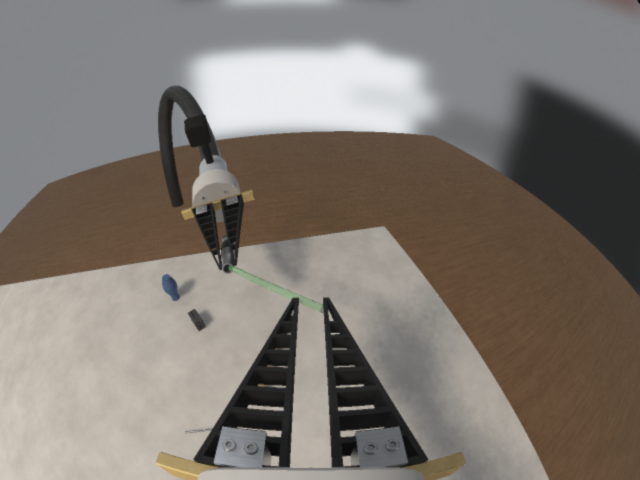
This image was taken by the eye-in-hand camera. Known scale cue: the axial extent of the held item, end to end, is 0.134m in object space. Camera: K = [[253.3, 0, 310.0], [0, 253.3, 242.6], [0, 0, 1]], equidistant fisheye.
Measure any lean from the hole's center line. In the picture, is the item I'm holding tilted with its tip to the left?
Yes

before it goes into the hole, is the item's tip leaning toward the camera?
no

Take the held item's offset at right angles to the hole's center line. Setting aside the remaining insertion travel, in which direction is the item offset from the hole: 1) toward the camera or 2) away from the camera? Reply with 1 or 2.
1

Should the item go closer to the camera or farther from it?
Farther

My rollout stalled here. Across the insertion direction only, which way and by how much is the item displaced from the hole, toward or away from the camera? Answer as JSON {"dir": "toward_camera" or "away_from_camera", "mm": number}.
{"dir": "toward_camera", "mm": 11.8}

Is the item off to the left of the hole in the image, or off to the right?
It's off to the right.

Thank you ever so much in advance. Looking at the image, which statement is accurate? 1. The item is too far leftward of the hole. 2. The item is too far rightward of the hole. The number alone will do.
2

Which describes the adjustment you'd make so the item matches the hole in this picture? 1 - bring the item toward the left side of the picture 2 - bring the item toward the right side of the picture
1
